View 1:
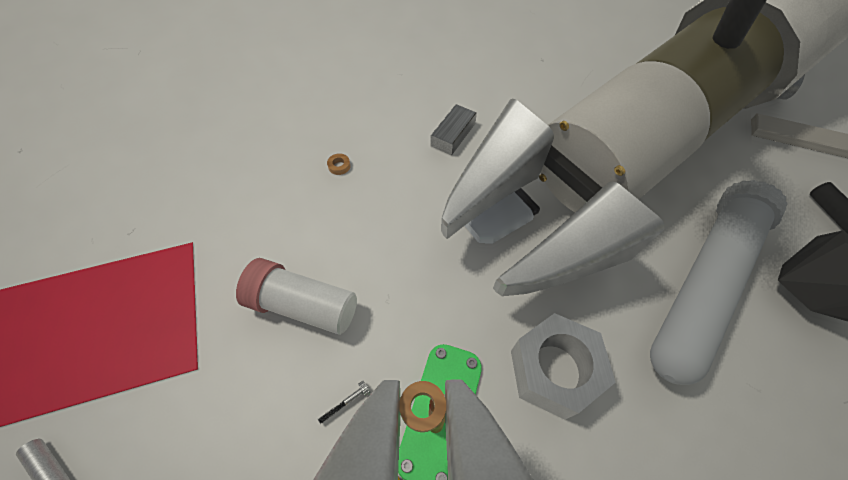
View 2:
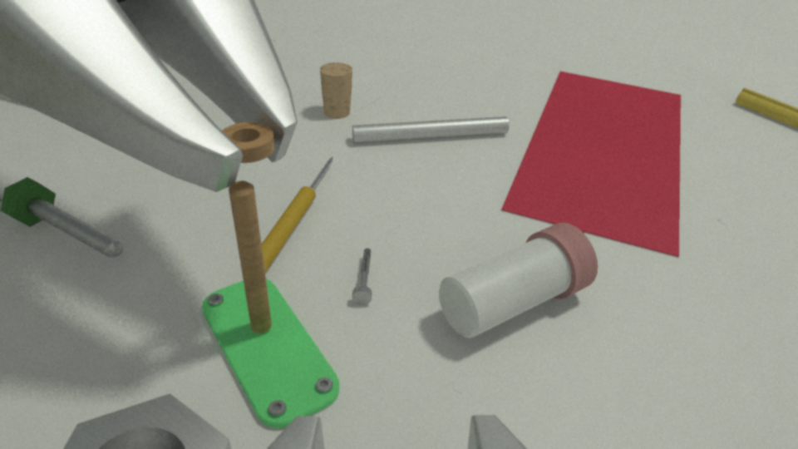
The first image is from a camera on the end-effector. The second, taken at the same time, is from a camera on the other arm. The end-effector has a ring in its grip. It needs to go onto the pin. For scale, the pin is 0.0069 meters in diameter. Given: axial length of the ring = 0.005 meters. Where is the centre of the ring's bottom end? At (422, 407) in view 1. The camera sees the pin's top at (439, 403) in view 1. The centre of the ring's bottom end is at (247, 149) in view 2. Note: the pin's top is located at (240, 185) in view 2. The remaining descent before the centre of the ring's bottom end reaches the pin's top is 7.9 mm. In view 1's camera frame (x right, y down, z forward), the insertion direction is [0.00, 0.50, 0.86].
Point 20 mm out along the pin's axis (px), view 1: (442, 391)
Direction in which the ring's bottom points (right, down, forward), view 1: [0.00, 0.50, 0.86]
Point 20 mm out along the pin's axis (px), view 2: (231, 120)
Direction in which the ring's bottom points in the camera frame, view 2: [-0.05, 0.78, 0.63]
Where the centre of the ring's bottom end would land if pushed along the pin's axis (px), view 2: (251, 173)
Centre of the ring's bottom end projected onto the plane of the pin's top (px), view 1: (422, 411)
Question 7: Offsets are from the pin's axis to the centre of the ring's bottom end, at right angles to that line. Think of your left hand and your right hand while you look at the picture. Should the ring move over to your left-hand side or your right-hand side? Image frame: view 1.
It should move over to the right-hand side.
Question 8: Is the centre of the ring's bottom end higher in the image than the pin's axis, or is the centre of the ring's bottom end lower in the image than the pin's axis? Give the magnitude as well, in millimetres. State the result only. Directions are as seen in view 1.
Lower, 2 mm
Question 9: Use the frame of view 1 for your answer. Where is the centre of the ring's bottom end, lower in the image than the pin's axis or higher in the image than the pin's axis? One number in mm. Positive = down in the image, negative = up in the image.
2
